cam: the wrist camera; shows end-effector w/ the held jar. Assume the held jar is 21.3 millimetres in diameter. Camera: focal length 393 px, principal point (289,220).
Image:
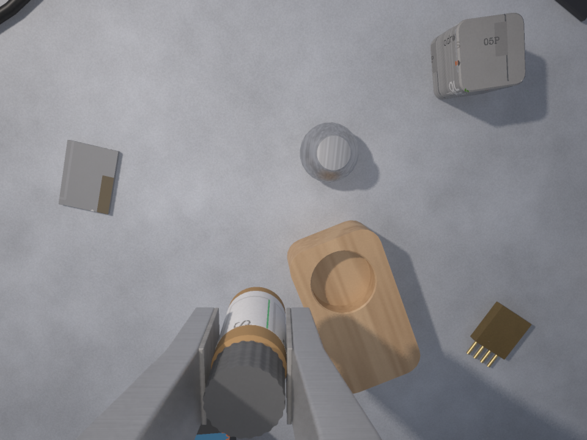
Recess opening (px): (343,282)
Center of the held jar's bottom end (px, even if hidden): (257,311)
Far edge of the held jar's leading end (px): (263,332)
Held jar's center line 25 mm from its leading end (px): (252,345)
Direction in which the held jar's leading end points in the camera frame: [-0.02, -0.20, 0.98]
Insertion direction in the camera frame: [-0.06, -0.18, 0.98]
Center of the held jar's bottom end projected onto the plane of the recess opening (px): (258,278)
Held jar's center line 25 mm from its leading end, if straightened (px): (255,344)

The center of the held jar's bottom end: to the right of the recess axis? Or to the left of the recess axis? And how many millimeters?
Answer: Left, 38.3 mm

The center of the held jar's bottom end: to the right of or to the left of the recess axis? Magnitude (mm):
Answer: Left, 38.3 mm

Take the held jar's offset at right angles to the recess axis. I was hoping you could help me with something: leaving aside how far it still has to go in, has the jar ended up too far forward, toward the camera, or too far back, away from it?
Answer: forward

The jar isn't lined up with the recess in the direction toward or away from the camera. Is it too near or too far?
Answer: Too near

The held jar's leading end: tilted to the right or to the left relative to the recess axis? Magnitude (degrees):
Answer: Right, 3°

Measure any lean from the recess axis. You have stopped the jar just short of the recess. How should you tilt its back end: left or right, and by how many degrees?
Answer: Right, 3°
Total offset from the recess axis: 40.8 mm
